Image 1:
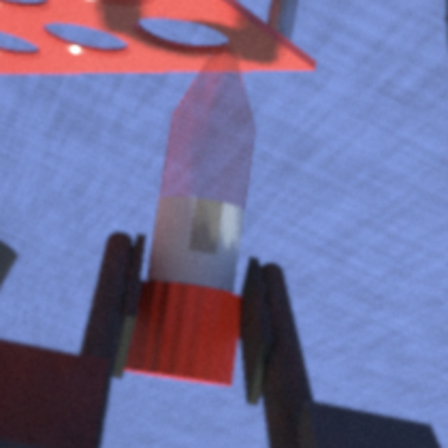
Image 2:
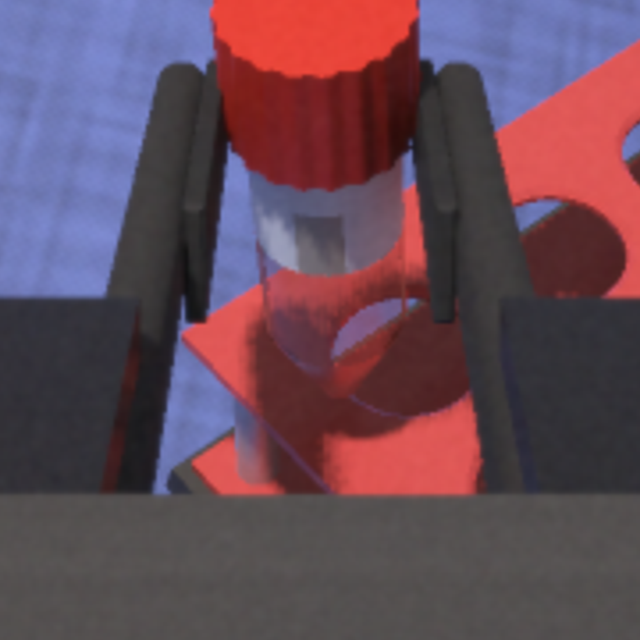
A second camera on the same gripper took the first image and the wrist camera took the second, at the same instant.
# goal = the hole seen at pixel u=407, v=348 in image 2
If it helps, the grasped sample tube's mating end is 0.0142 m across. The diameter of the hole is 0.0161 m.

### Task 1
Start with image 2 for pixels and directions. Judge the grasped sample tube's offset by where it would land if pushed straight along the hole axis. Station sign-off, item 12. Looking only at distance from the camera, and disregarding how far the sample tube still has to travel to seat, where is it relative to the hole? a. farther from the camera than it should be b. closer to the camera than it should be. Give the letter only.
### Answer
b

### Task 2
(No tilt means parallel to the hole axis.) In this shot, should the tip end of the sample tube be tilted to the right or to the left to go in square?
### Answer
It should be tilted to the left.

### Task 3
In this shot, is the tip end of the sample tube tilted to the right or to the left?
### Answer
It's tilted to the right.

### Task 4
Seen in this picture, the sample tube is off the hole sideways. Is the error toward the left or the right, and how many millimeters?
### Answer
Toward the left, 7 mm
